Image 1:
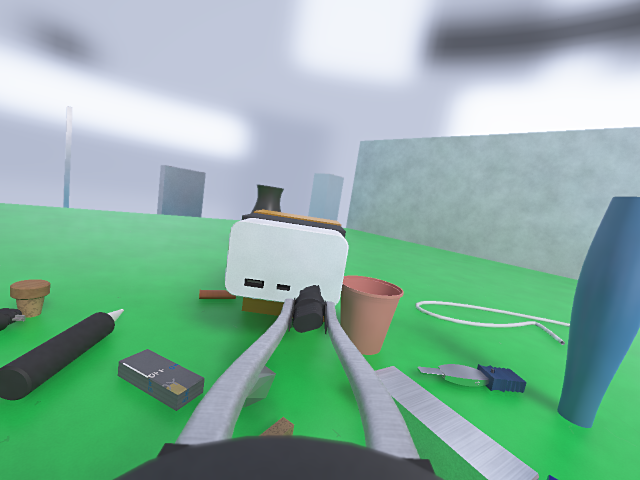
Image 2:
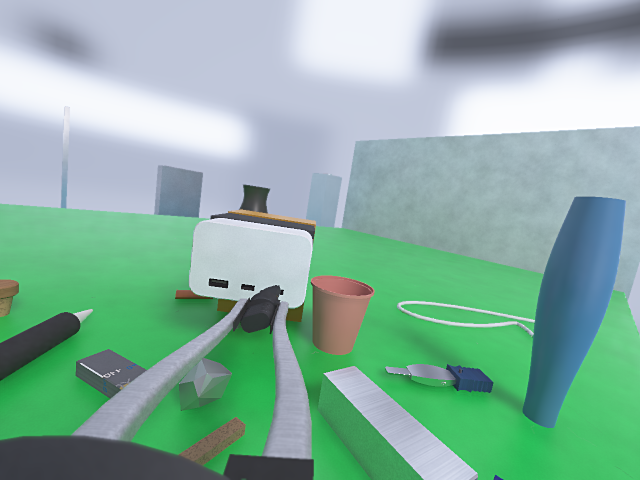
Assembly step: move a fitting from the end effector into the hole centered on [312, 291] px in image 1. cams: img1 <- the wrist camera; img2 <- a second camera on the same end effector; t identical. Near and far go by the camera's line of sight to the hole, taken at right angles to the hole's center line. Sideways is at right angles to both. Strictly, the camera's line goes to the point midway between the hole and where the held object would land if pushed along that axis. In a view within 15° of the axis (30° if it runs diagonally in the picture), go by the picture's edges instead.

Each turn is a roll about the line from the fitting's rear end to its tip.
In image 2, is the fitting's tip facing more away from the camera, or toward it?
away

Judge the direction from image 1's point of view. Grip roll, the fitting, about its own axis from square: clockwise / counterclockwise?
counterclockwise
